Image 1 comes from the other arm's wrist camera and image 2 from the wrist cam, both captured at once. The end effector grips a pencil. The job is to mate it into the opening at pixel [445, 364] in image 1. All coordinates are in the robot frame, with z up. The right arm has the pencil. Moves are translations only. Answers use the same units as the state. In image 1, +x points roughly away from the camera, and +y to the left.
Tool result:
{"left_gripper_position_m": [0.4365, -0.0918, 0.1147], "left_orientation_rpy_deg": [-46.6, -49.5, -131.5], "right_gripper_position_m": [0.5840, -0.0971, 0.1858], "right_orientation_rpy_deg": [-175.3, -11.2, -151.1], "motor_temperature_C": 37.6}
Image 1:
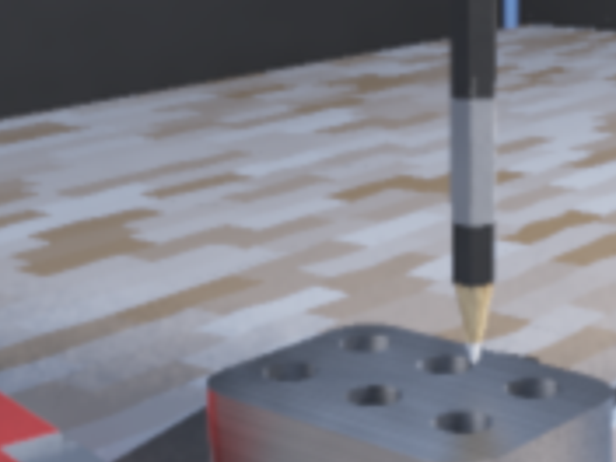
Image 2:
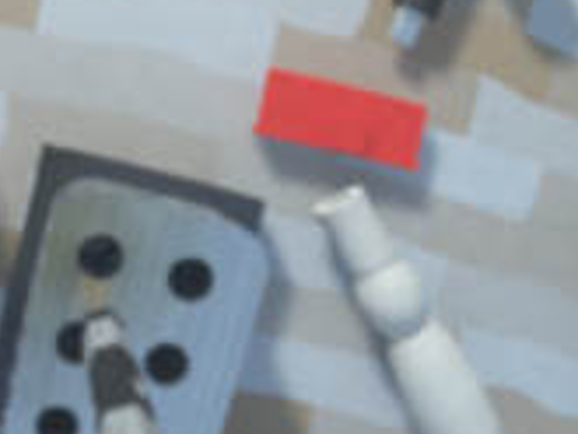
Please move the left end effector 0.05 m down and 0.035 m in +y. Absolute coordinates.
[0.4365, -0.0568, 0.0647]
